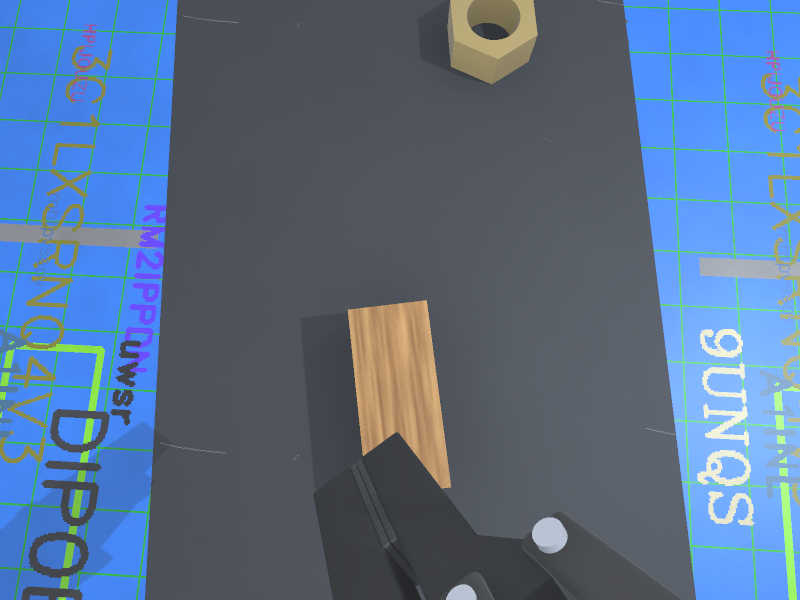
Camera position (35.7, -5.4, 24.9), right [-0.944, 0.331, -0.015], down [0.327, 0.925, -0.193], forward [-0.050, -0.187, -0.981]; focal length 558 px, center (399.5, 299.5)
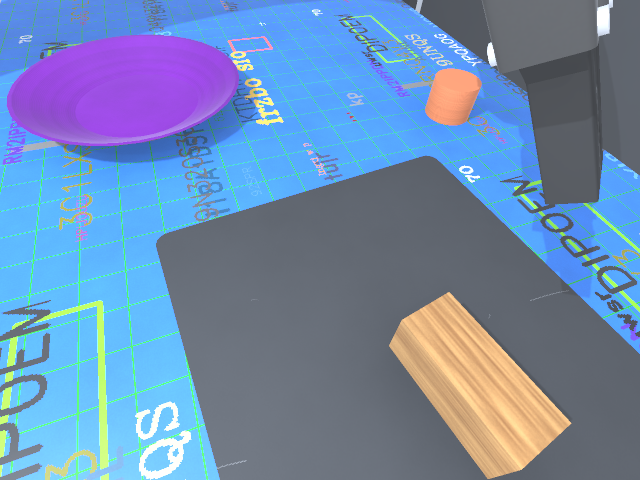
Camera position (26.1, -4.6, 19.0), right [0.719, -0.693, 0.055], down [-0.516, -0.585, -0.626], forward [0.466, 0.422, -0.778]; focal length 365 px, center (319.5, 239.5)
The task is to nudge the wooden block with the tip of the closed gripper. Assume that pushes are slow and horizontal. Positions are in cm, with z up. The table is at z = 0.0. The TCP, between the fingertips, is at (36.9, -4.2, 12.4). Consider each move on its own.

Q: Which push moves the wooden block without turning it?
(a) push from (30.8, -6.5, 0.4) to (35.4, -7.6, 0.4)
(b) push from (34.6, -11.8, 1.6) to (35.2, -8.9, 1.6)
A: (b)

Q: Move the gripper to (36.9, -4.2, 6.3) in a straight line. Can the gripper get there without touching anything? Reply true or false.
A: true
